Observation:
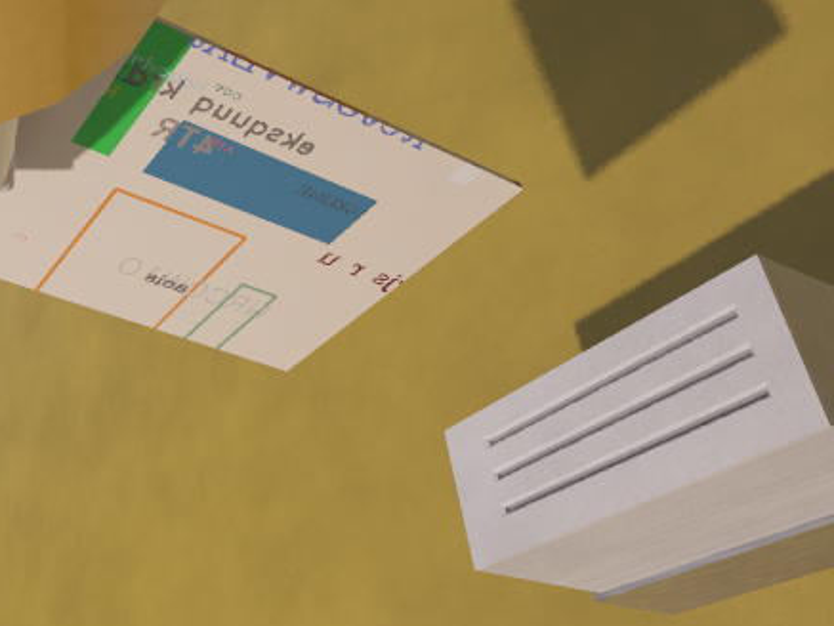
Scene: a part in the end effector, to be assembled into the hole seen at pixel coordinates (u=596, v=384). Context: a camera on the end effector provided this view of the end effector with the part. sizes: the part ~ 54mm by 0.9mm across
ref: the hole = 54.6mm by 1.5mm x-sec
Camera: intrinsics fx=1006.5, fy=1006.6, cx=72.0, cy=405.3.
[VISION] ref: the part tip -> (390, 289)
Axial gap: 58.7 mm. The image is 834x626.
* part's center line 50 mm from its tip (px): (119, 187)
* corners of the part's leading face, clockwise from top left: (292, 363), (515, 190), (517, 195), (292, 368)
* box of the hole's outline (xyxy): [489, 310, 730, 444]
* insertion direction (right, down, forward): [0.89, 0.20, 0.40]
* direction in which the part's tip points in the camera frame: [0.89, 0.25, 0.38]
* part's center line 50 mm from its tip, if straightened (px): (119, 202)
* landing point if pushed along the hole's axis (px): (634, 368)
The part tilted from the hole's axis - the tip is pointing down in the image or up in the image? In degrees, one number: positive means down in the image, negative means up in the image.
2
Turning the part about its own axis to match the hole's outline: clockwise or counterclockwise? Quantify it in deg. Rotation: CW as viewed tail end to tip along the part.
clockwise, 1°
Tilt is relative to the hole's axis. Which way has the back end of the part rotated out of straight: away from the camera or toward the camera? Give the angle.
Away from the camera, 2°
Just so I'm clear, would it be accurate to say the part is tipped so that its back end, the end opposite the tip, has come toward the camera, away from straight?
No
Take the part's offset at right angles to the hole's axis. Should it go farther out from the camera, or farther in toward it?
Farther out from the camera, 6.3 mm.
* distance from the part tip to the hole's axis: 8.0 mm
